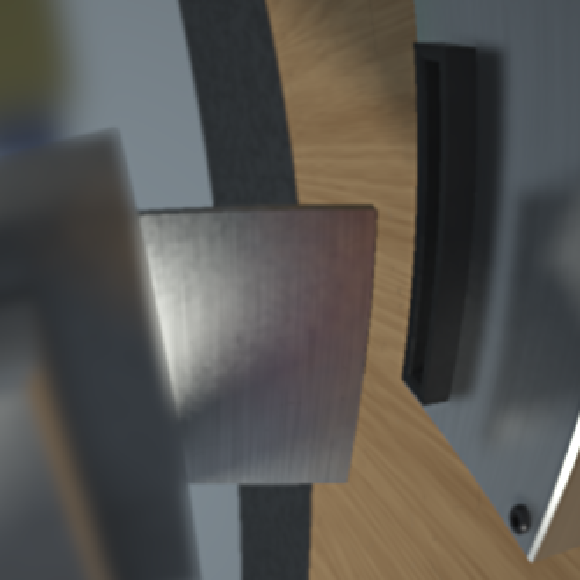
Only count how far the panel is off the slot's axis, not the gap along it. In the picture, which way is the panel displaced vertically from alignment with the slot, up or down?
Down
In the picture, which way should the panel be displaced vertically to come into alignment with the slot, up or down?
Up
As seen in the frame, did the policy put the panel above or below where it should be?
Below
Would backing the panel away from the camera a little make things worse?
Yes
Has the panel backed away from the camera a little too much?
Yes
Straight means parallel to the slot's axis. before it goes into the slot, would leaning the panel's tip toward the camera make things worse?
yes
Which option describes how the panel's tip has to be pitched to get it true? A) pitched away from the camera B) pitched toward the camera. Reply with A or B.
A
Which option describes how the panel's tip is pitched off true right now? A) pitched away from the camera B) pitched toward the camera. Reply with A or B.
B
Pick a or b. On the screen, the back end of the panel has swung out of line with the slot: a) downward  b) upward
b
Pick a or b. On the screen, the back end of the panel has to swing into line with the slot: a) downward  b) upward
a
